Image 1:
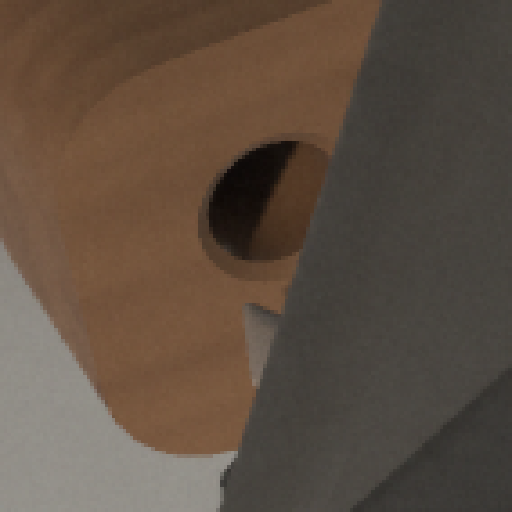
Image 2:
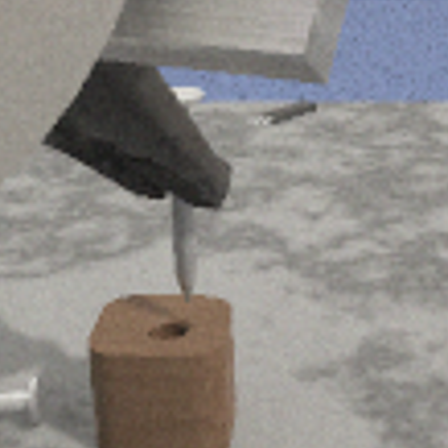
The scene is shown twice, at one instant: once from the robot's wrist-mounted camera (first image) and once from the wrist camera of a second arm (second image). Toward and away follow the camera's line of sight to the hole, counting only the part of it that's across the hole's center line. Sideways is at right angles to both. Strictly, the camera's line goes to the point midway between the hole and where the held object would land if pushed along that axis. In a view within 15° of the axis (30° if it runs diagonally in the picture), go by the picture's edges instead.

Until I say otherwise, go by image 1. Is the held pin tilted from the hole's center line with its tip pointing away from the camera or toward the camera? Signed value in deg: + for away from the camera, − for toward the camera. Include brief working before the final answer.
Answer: If it were straight, the held pin would be seen about 35° from end-on
It's seen about 34° from end-on
Its back end leans 35 - 34 = 1° toward the camera, so its tip points away from the camera
=> 1
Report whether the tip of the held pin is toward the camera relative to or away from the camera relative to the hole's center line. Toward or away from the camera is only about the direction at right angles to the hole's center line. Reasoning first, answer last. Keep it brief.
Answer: Image 1: tip at (248, 307), hole at (280, 208)
Image 2: tip at (187, 302), hole at (167, 328)
Let g be the gap along the axis, d the offset away from image 1's camera, and s the offset to the right in image 1
s ≈ -4.5 mm
In image 1 it looks 3.0 mm out along the axis: 0.56 g + 0.83 d + 0.02 s = 3.0
In image 2 it looks 4.4 mm out along the axis: 0.9 g + 0.44 d - 0.09 s = 4.4
Solving: g = 3.9 mm, d = 1.1 mm
=> Away
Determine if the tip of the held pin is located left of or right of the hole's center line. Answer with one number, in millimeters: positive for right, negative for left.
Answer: -4.5
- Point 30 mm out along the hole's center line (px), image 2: (157, 175)
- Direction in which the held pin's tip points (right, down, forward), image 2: [0.05, 0.95, 0.32]
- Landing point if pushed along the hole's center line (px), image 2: (188, 321)
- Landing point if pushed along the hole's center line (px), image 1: (222, 275)
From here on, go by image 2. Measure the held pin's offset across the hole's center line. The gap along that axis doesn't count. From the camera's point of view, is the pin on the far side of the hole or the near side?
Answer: The far side
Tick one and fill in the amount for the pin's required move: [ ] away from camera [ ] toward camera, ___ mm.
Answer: Toward camera, 2.1 mm
